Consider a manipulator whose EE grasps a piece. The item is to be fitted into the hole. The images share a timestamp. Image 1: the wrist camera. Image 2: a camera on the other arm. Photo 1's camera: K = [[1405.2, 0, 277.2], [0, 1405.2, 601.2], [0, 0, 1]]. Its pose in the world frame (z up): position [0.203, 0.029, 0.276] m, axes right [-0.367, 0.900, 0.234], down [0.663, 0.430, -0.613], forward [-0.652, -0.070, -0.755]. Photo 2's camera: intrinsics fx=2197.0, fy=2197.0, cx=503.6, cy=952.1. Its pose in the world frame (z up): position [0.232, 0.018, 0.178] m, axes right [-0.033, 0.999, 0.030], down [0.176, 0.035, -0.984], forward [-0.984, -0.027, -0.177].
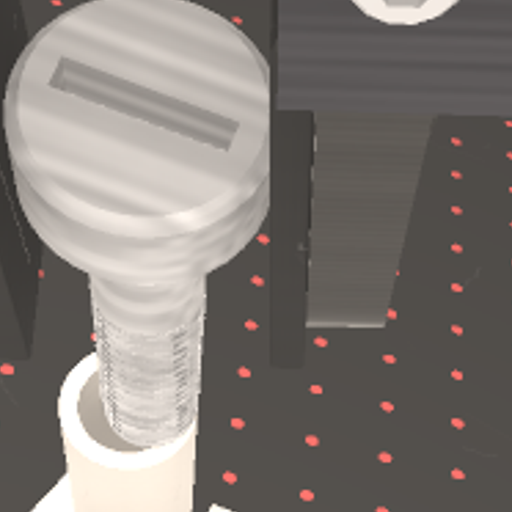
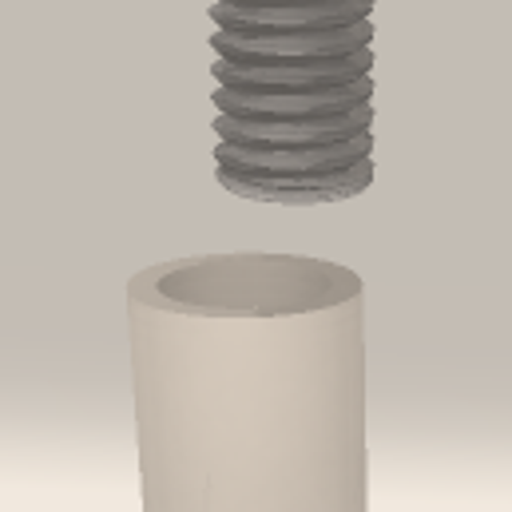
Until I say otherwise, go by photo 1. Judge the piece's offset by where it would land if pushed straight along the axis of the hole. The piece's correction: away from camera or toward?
Away from the camera.
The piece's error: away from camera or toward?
Toward the camera.
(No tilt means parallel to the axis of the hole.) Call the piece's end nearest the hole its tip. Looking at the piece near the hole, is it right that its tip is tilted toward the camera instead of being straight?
No
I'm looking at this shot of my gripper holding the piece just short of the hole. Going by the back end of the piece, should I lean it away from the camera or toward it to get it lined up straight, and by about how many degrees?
Away from the camera, 4°
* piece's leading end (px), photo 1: (150, 404)
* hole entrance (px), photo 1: (128, 406)
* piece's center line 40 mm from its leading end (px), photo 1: (144, 122)
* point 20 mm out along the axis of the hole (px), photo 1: (122, 283)
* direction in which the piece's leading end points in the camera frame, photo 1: [-0.08, 0.25, 0.96]
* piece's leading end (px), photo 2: (294, 181)
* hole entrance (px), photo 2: (244, 283)
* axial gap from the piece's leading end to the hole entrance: 5.5 mm
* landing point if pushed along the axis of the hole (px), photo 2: (298, 293)
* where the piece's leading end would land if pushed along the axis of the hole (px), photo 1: (151, 433)
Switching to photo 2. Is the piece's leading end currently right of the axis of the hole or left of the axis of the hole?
right
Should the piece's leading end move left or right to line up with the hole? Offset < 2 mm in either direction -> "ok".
left
